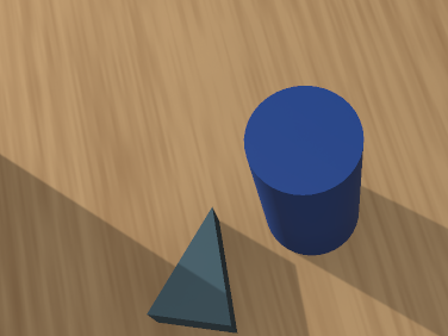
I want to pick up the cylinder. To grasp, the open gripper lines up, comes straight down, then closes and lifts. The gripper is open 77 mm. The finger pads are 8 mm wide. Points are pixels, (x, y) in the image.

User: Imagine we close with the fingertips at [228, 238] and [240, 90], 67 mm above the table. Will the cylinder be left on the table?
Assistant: Yes.
